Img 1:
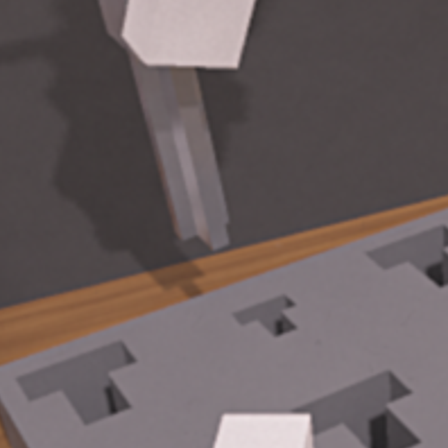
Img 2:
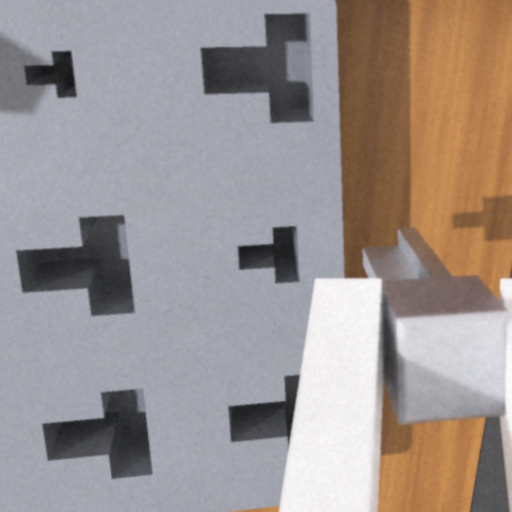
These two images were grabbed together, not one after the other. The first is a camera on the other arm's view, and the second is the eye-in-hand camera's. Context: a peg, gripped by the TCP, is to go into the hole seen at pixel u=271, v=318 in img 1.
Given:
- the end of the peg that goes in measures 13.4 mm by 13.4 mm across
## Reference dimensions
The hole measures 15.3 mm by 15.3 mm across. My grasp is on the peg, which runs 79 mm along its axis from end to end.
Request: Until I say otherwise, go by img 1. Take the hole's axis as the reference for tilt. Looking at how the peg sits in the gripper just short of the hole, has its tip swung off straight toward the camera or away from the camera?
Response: Its tip has swung 3° away from the camera.
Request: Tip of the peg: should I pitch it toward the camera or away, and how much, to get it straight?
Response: Toward, 3°
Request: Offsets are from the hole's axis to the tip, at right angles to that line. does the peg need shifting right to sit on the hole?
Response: yes
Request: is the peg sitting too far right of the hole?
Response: no
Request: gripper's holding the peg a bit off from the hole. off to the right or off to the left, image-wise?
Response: to the left
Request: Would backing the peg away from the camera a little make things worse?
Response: Yes
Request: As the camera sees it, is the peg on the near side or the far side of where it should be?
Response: the far side
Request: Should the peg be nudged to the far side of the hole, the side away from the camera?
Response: No
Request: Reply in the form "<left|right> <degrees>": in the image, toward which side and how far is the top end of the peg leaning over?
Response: left 3
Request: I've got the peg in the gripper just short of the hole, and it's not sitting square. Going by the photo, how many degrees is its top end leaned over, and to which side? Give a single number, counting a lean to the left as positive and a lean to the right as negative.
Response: 3°
